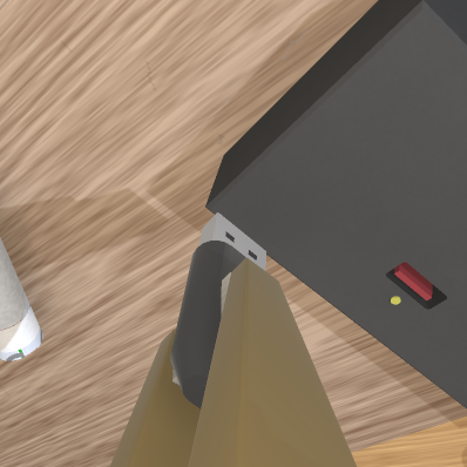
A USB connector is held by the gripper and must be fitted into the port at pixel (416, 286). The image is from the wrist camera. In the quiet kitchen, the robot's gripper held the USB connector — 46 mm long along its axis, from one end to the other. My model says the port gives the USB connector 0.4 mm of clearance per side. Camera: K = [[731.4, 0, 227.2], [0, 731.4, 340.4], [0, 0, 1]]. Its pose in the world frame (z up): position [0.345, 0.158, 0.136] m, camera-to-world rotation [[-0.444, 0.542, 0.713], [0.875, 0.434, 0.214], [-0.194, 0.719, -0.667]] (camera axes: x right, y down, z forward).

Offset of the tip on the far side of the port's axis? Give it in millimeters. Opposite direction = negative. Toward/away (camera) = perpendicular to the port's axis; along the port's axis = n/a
-12.2

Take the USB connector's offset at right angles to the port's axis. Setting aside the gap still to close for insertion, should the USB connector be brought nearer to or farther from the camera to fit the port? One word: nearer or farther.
farther

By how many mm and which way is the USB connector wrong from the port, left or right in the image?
35.3 mm left

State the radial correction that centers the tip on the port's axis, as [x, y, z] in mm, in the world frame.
[-4.5, 37.1, 0.0]

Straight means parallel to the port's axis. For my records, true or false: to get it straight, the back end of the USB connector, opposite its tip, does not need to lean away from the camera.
False

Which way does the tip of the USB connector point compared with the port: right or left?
Left

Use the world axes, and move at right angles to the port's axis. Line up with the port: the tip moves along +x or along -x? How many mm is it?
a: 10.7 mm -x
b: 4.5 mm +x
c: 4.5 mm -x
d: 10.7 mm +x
c

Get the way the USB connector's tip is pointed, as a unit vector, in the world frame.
[0.25, -0.01, -0.97]

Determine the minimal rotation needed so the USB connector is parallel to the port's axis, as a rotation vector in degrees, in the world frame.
[1, 14, 0]

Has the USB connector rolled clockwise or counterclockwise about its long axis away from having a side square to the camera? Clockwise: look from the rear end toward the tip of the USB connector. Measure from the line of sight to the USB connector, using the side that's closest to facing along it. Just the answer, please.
clockwise

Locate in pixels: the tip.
(234, 239)

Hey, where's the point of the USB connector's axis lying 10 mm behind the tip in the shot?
(231, 266)

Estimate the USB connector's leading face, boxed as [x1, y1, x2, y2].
[202, 211, 267, 267]

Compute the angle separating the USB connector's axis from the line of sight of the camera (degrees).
27 deg

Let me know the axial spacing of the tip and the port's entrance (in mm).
8.1 mm

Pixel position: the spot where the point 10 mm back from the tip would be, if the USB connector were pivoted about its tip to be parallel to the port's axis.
(224, 275)

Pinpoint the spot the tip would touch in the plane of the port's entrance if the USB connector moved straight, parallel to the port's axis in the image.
(242, 213)

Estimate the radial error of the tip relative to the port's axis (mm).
37.3 mm
